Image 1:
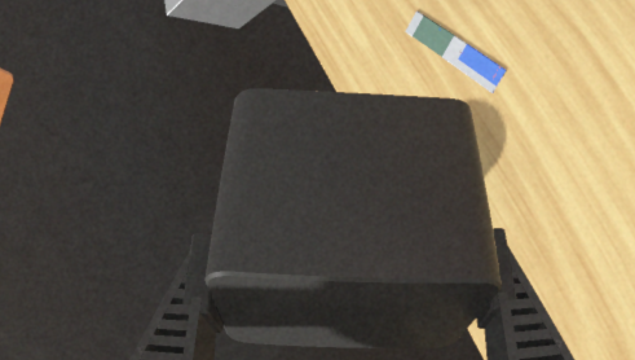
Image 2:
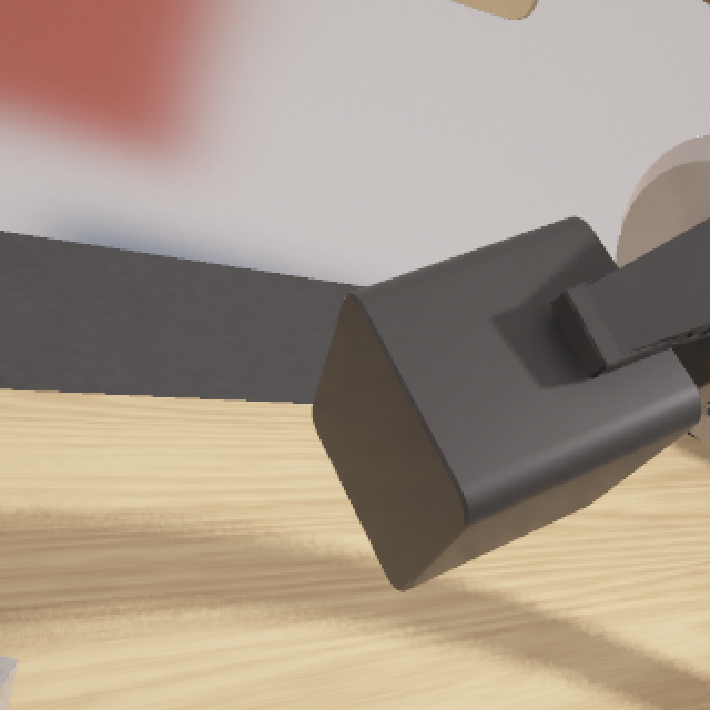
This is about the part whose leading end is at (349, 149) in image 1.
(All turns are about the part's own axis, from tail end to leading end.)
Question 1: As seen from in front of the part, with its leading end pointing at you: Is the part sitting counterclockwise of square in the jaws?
Yes

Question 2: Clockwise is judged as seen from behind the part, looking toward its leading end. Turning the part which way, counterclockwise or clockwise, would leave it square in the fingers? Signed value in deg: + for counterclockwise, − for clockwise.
5

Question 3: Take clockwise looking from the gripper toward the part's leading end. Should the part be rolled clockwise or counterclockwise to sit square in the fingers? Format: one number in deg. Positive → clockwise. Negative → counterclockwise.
-5

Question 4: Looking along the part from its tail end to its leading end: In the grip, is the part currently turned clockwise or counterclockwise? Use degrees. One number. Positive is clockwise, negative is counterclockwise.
5
